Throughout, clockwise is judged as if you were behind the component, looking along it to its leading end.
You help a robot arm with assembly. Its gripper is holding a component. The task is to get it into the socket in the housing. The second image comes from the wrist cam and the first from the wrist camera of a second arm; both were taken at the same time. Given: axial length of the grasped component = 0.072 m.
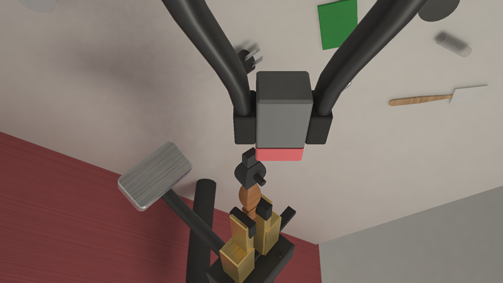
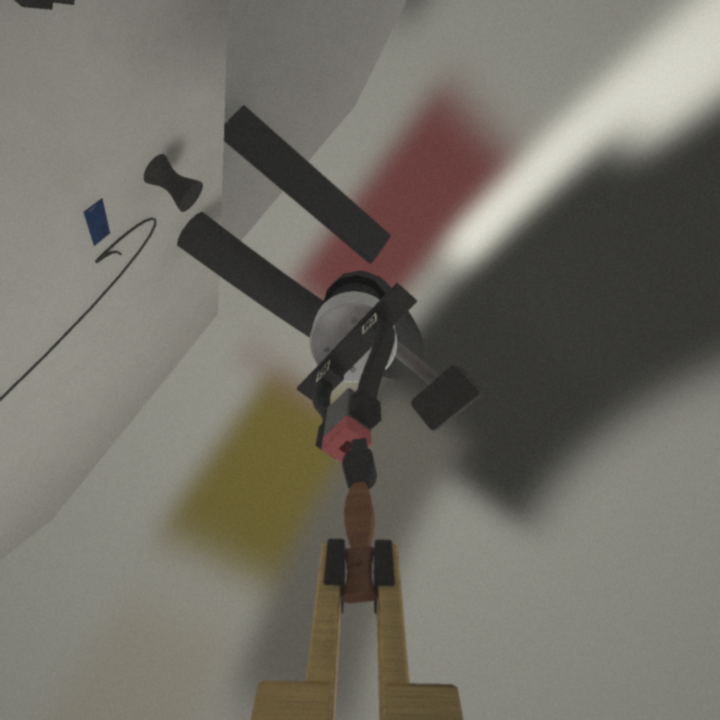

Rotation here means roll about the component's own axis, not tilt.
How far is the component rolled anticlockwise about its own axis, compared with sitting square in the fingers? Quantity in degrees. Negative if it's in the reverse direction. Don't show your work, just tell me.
10.6
